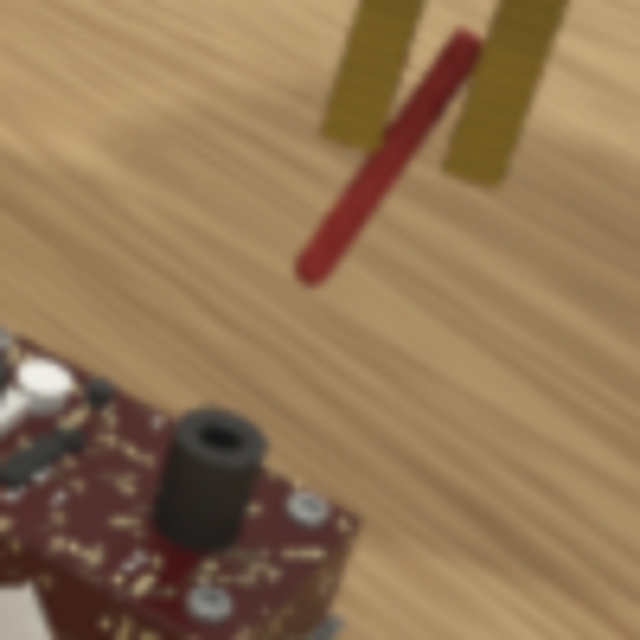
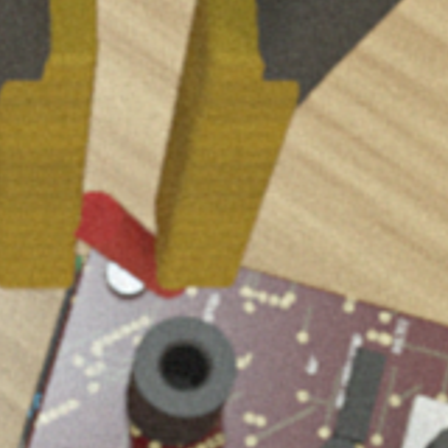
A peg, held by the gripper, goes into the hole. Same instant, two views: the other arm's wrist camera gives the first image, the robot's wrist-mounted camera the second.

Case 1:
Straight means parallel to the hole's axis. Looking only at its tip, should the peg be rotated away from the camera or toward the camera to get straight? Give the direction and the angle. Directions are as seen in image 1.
Away from the camera, 10°
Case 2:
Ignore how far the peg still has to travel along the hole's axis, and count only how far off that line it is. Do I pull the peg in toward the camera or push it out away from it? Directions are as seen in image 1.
Push it out away from the camera, 1 mm.
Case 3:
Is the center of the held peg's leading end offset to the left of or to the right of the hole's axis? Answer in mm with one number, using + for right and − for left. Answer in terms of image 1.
4
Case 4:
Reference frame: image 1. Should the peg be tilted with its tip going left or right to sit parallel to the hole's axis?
Right
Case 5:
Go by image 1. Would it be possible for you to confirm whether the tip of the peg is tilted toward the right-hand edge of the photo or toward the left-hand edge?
It is tilted toward the left-hand edge.
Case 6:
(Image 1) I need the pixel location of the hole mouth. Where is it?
[221, 436]
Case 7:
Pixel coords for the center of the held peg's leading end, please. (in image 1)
[302, 282]
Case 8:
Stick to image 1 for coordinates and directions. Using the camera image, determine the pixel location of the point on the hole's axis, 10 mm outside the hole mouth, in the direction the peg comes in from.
[242, 367]
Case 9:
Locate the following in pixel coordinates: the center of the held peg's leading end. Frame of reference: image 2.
[172, 280]
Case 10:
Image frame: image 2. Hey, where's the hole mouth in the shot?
[185, 365]
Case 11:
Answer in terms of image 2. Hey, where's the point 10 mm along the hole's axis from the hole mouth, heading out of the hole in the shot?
[195, 336]
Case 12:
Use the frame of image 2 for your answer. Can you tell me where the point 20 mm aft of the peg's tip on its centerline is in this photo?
[128, 244]
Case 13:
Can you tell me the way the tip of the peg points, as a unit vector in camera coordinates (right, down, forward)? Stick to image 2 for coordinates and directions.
[0.25, 0.08, 0.97]
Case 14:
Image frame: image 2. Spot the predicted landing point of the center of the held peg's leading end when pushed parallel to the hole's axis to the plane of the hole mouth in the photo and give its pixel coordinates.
[150, 355]
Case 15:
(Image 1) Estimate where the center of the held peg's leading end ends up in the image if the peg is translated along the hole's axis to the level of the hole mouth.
[249, 450]
